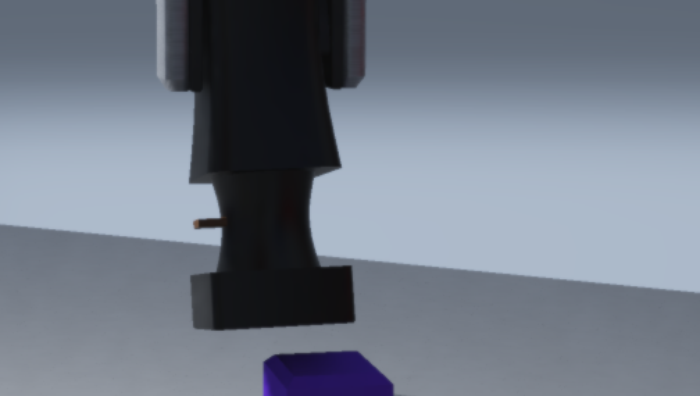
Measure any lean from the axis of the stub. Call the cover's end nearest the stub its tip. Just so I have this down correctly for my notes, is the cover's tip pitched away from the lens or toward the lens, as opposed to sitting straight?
Toward

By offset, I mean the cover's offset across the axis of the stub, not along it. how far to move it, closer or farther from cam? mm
closer, 5 mm

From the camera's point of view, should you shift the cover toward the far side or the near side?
The near side

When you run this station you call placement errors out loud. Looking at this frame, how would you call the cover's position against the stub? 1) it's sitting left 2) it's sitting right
1

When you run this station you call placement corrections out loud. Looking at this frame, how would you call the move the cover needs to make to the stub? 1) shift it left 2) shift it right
2

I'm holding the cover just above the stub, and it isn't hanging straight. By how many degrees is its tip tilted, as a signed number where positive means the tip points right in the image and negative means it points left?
4°

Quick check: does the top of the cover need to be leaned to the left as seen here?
No.
